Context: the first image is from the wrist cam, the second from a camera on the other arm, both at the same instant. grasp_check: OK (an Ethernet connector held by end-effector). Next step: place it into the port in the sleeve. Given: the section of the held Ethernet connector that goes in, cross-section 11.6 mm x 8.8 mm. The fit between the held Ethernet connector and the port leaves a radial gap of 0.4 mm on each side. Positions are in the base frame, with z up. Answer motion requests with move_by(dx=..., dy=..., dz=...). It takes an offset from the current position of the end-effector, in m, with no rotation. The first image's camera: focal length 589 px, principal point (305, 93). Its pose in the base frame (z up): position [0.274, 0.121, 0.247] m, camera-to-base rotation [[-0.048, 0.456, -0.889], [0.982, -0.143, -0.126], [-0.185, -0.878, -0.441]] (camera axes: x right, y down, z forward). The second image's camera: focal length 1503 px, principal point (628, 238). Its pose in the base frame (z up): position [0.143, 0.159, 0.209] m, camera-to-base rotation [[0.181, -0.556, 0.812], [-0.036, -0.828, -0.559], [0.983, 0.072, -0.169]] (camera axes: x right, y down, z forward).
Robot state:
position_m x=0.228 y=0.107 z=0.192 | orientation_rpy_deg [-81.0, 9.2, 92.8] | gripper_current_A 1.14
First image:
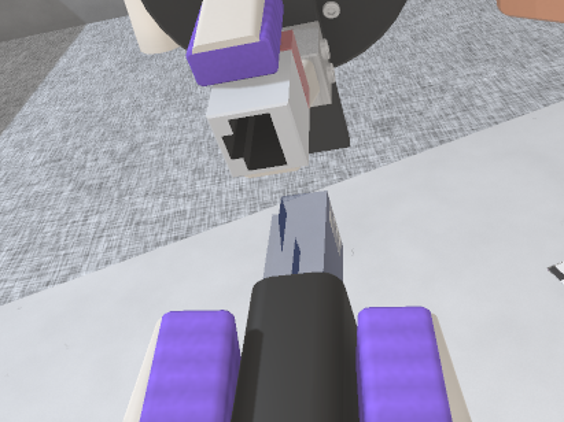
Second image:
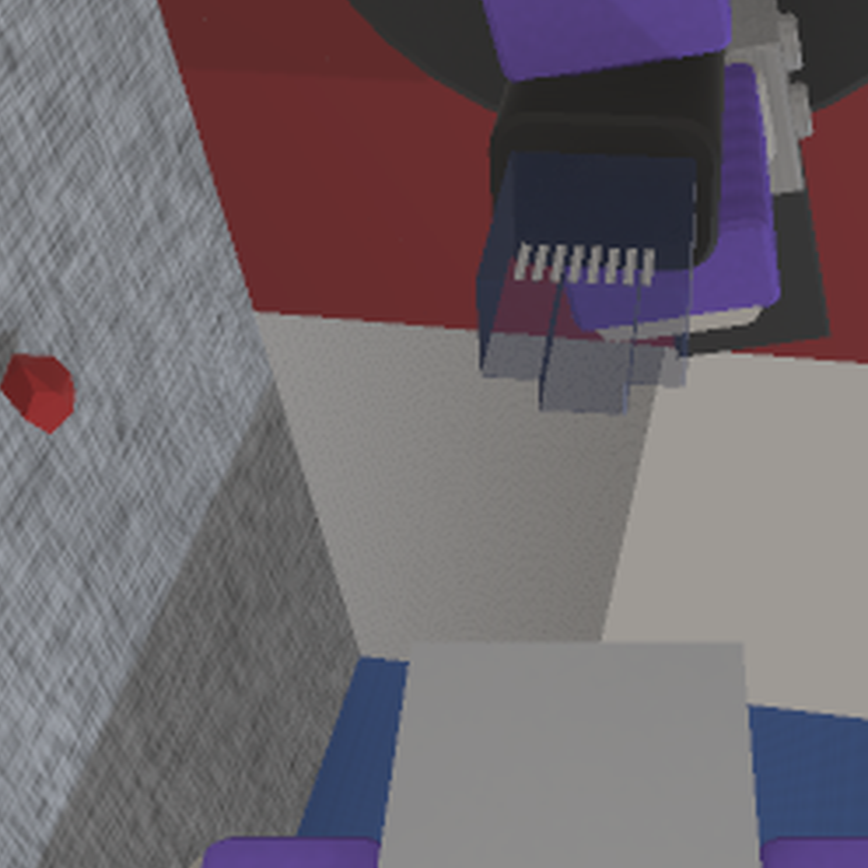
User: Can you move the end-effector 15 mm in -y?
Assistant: move_by(dx=0.000, dy=-0.015, dz=0.000)

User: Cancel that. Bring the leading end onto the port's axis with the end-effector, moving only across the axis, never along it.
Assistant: move_by(dx=0.000, dy=-0.010, dz=0.000)
